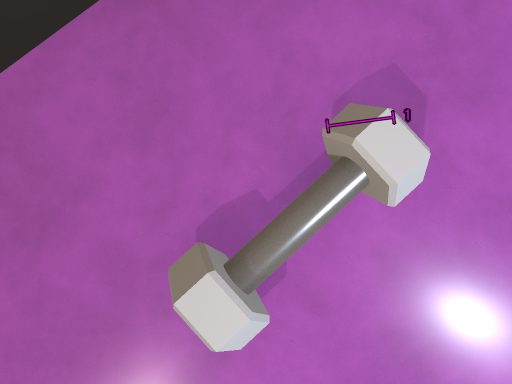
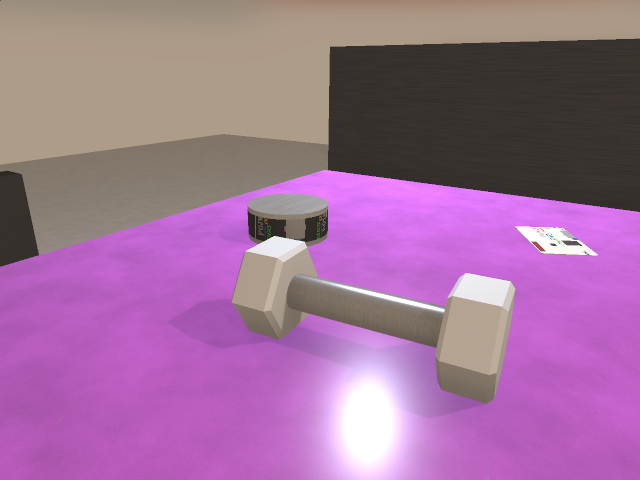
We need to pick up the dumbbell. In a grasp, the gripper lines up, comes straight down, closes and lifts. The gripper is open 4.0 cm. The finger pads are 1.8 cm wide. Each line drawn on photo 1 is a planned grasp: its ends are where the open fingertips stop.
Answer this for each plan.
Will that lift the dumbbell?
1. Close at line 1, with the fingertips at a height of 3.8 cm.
No
